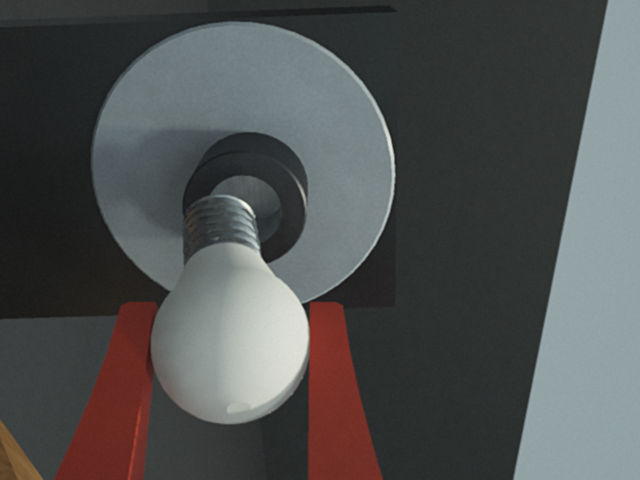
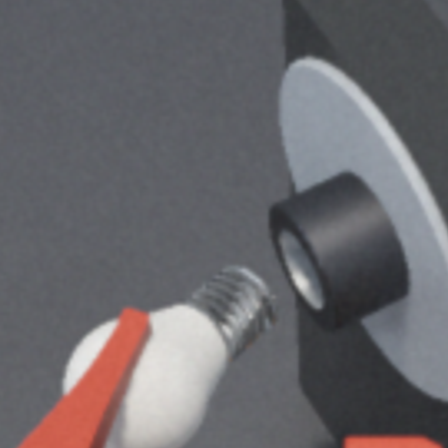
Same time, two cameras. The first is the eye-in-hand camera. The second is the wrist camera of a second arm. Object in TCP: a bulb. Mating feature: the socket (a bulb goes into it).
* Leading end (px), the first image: (218, 220)
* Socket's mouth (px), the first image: (244, 211)
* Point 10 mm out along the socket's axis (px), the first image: (239, 230)
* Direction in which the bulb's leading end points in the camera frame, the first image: [-0.18, -0.67, 0.72]
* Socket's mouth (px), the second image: (301, 269)
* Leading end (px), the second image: (250, 295)
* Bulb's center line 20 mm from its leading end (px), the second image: (175, 358)
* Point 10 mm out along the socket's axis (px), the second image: (252, 293)
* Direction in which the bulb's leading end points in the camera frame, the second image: [0.66, -0.53, 0.53]
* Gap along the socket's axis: 0.010 m
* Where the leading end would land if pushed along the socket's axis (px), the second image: (296, 273)
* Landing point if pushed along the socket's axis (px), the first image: (225, 203)
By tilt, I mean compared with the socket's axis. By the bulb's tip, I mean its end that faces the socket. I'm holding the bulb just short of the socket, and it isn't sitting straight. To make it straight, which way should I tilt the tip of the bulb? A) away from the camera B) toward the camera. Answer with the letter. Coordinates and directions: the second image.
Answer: B
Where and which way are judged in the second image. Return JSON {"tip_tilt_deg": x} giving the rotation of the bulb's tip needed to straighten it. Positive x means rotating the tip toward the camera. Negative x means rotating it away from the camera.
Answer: {"tip_tilt_deg": 19}
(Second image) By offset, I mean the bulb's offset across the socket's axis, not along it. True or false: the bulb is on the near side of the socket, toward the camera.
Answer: False
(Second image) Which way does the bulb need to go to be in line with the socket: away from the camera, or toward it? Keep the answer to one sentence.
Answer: It needs to go toward the camera.
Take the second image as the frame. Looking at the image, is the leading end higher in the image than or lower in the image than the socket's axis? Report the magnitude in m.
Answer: 0.000 m
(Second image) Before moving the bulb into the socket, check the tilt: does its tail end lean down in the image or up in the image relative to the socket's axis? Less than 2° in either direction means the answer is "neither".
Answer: Down
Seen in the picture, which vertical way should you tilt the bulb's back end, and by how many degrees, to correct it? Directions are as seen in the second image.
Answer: Up, 12°
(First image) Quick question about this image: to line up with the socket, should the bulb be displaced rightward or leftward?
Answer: It should be displaced rightward.
